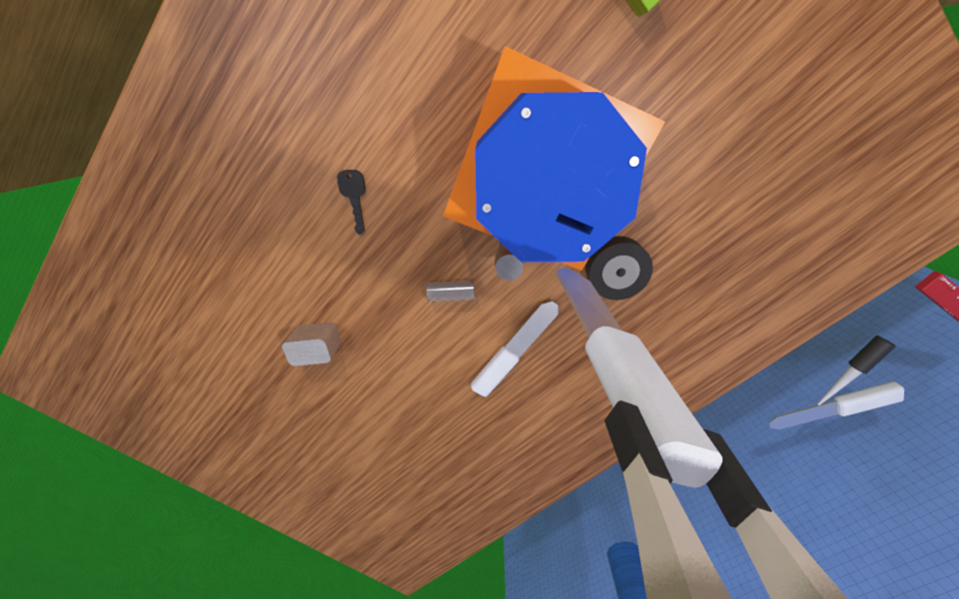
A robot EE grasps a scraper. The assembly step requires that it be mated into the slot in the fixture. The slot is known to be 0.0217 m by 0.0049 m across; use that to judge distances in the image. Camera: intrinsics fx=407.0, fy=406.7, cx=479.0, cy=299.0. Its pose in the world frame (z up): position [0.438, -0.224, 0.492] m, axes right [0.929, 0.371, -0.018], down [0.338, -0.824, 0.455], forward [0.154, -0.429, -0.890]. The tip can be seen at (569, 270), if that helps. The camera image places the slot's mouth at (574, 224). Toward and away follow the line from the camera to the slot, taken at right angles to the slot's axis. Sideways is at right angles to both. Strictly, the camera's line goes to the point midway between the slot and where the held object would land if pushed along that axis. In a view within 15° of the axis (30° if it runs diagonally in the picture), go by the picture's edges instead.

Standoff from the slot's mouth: 24.8 mm
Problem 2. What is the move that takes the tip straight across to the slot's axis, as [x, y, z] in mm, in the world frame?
[-1.1, 18.3, 0.0]
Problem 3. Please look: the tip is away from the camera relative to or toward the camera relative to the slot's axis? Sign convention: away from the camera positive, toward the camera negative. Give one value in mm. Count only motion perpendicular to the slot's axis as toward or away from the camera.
+11.8
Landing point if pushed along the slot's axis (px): (561, 253)
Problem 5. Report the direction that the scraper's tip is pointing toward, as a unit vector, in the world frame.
[-0.07, 0.00, -1.00]
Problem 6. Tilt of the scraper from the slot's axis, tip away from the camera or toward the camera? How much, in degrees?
4 deg toward
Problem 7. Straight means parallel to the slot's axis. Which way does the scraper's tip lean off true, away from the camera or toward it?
Toward
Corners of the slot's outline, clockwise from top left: (559, 213), (594, 227), (589, 235), (555, 221)
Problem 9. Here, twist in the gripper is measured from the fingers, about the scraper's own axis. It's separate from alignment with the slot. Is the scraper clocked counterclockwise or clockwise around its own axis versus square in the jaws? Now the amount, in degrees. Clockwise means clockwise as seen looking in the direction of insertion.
0 deg
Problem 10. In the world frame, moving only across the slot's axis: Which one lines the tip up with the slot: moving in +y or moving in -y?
+y
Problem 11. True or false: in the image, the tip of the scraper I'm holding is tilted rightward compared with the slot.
False
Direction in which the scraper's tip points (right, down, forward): [-0.05, -0.48, 0.88]
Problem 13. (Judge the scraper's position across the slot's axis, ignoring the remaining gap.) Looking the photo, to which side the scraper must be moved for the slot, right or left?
Right
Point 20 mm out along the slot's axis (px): (582, 235)
